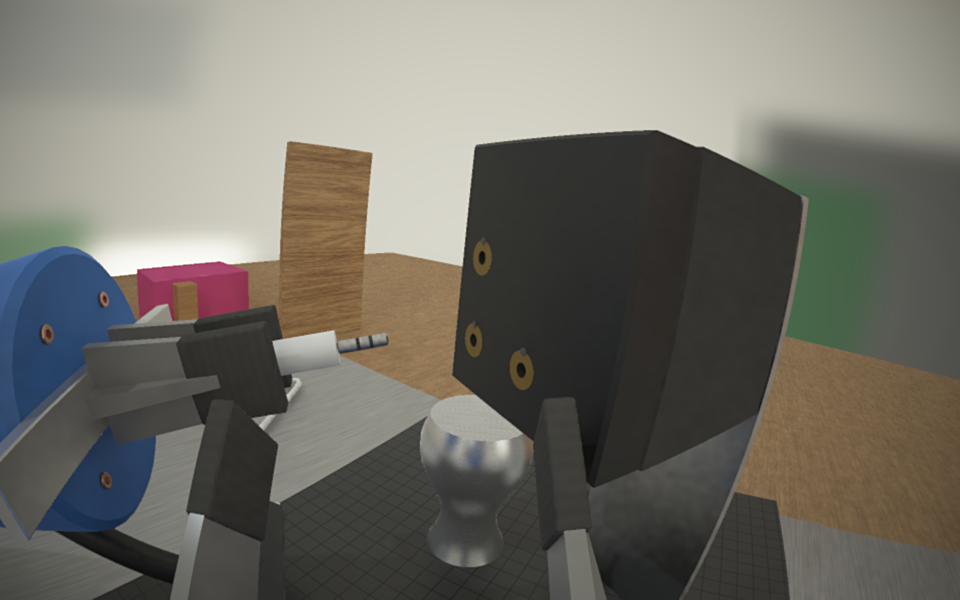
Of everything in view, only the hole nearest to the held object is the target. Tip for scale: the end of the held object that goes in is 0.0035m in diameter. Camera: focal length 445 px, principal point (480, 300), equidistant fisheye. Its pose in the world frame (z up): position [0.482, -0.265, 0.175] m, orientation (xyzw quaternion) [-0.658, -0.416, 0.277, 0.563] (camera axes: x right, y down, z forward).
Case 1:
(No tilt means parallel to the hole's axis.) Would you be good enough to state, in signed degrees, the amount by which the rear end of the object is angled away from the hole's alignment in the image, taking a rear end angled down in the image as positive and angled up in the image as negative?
+7°
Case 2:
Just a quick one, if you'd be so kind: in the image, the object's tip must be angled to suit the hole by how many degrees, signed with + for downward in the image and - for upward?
+7°
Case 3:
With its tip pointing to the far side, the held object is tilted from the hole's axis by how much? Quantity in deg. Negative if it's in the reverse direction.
-15
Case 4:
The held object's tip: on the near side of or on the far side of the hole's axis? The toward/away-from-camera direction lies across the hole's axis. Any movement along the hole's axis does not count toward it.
far side
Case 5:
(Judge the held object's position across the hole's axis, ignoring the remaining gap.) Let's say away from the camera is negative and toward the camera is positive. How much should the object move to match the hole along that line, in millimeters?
+1.6 mm
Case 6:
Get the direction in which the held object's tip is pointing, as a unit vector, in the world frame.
[0.21, 0.96, 0.20]
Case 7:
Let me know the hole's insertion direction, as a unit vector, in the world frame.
[0.00, 1.00, 0.00]
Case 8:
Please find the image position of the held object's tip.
(387, 338)
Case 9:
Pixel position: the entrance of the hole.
(473, 340)
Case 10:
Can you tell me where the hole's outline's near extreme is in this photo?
(476, 340)
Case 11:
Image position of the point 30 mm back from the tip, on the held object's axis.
(280, 357)
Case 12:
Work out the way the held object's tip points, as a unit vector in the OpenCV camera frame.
[0.95, -0.16, 0.27]
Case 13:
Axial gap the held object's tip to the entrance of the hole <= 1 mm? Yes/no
no
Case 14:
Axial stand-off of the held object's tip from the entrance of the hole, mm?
25.5 mm
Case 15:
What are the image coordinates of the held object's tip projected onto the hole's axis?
(390, 346)
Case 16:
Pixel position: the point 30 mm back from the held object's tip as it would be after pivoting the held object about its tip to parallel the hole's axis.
(276, 344)
